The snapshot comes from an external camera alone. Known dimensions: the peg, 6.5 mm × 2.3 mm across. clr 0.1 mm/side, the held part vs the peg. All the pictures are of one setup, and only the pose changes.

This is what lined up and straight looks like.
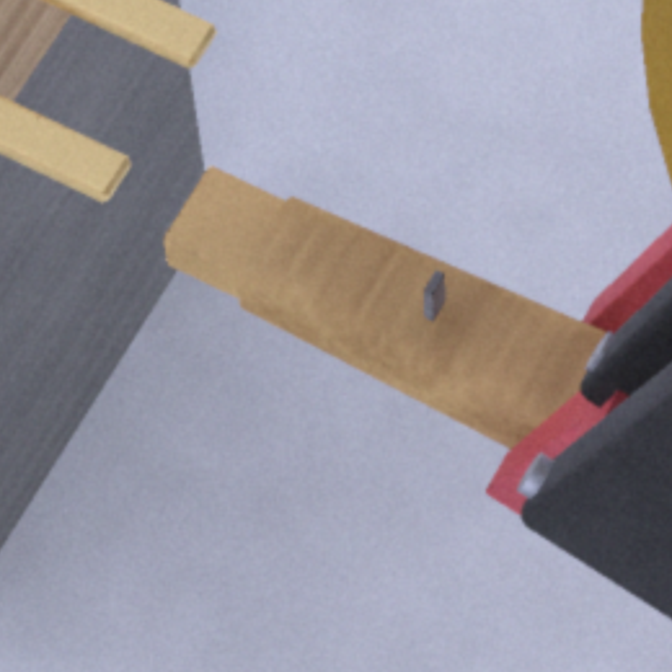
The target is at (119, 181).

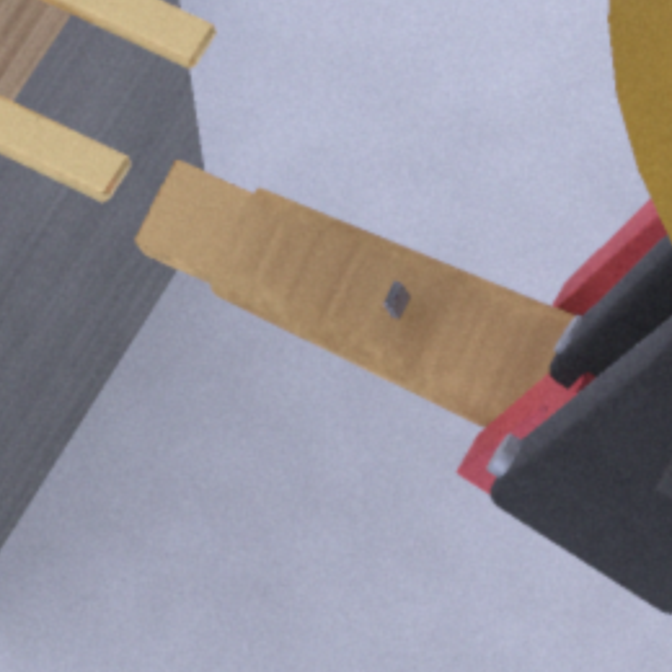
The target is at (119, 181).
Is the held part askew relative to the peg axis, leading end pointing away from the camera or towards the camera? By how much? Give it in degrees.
towards, 1.4°

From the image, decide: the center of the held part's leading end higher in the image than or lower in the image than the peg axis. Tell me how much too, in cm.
lower, 0.06 cm

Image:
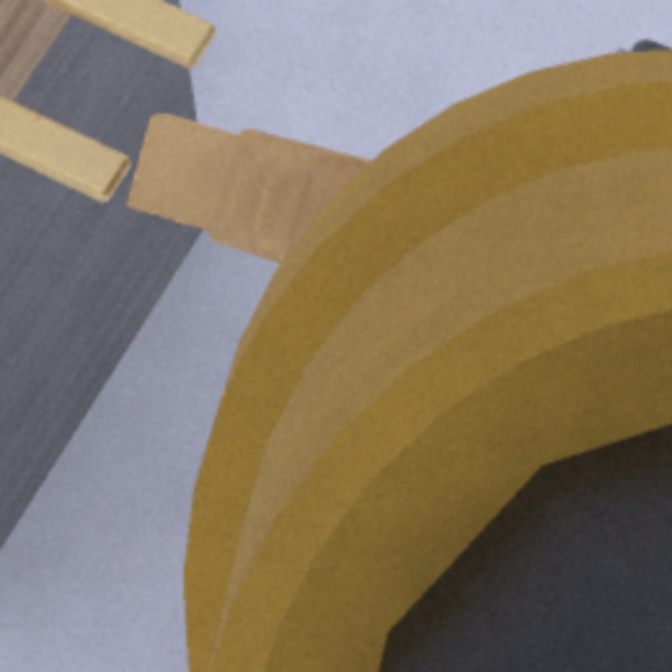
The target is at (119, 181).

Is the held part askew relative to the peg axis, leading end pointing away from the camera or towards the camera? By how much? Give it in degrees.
towards, 3.7°

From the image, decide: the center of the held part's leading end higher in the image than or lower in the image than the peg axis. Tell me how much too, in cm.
higher, 0.36 cm

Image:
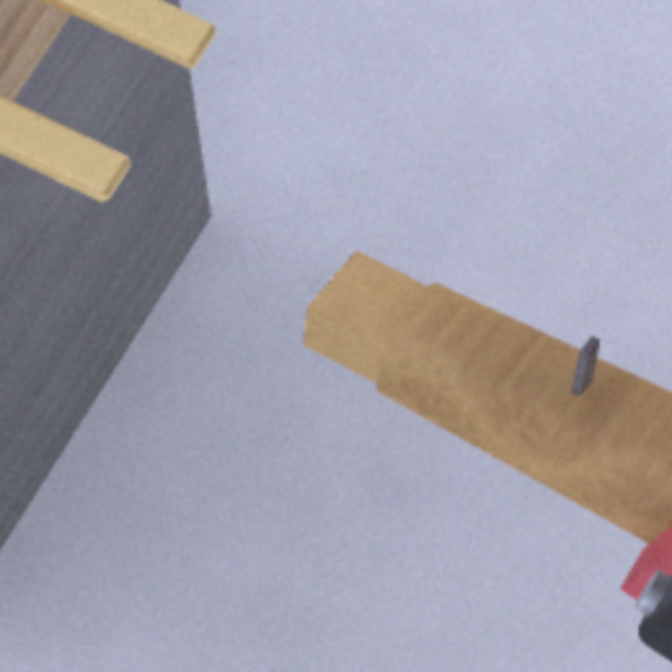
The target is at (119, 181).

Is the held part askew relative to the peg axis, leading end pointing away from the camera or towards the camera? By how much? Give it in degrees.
away, 3.1°

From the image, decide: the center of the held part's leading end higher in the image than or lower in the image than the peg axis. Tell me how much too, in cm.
lower, 0.16 cm

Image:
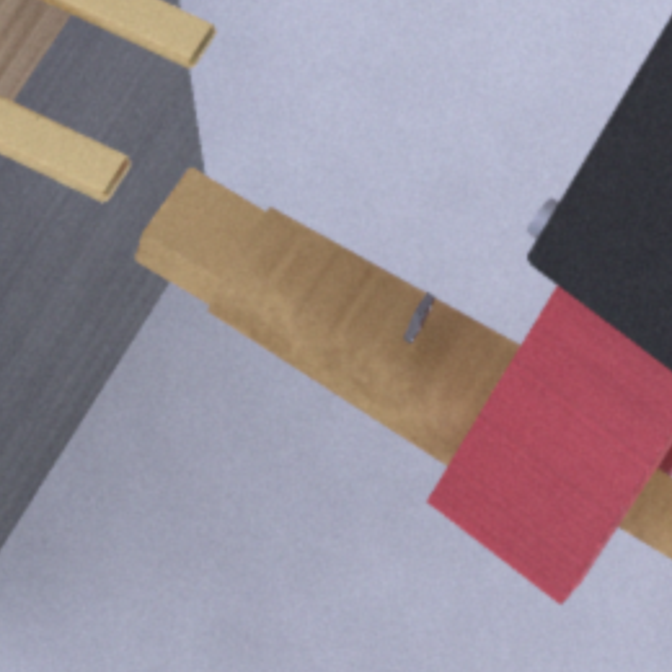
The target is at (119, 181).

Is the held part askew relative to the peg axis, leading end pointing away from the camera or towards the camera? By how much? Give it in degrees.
towards, 8.6°

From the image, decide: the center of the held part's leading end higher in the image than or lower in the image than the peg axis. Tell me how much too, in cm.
lower, 0.11 cm

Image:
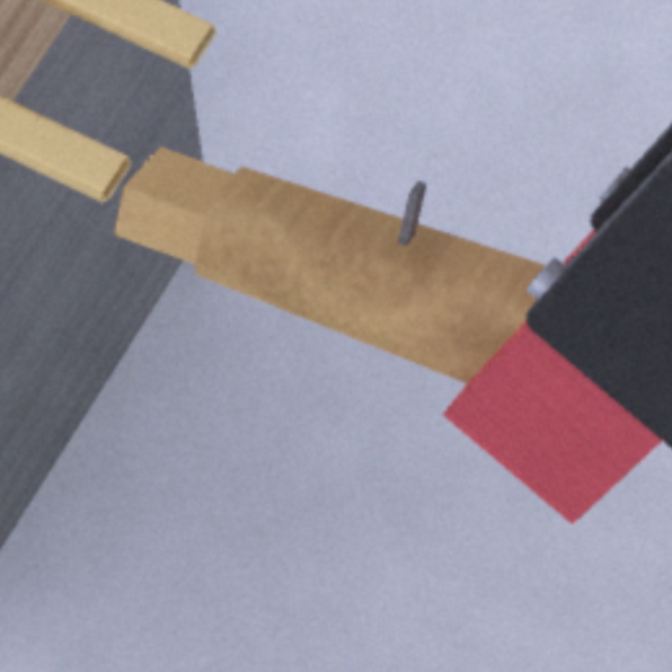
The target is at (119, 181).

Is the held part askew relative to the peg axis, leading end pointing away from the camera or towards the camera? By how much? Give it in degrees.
towards, 2.1°

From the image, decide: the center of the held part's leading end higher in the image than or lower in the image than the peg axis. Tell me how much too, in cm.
0.00 cm

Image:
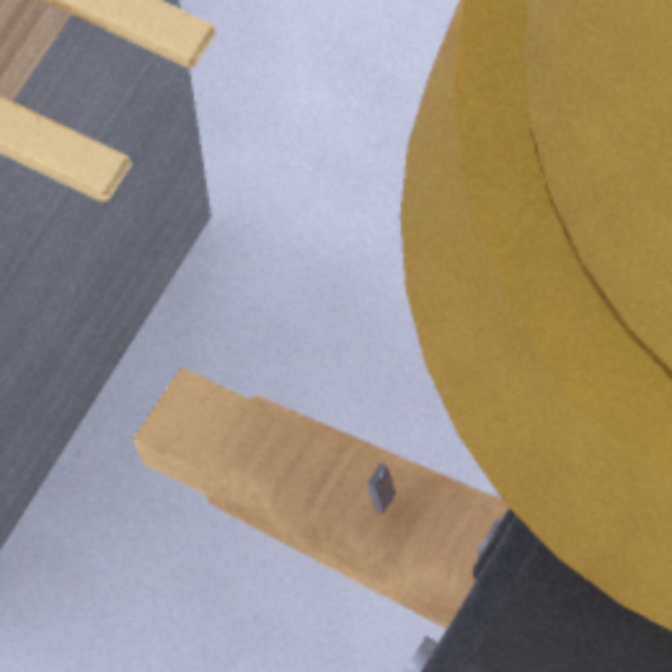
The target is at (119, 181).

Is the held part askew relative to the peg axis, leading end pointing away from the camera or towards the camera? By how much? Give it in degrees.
away, 7.3°

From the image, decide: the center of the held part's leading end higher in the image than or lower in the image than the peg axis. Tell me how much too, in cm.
lower, 2.26 cm
